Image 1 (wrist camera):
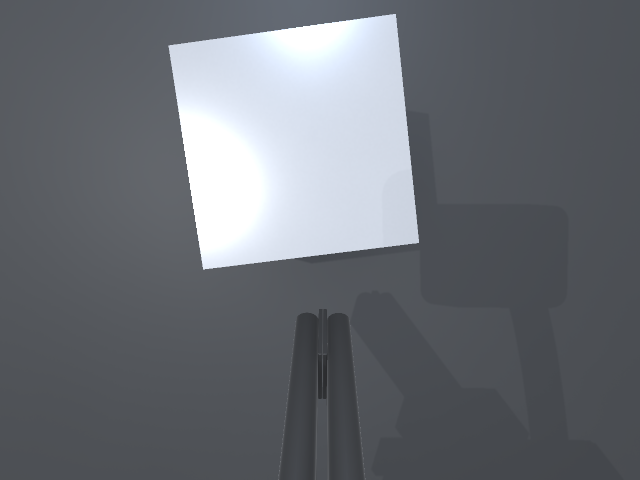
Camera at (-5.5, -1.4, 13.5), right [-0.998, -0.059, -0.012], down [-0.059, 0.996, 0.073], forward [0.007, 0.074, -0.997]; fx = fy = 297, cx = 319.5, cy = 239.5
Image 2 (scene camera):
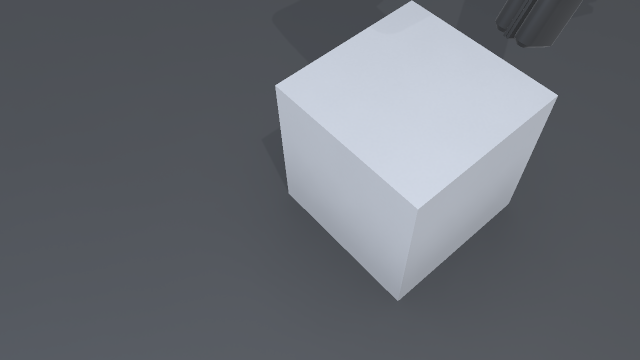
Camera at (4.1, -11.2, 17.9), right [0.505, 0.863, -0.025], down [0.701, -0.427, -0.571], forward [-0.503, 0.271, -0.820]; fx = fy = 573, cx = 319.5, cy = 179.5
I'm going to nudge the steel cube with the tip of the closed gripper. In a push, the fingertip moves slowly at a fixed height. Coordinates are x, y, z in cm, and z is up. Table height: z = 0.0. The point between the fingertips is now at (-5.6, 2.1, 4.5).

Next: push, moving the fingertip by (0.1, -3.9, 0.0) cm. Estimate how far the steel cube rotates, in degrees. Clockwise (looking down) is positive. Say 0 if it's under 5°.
-6

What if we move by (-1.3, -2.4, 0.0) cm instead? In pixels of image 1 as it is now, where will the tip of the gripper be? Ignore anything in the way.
(370, 258)

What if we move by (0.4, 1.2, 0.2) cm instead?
(306, 370)
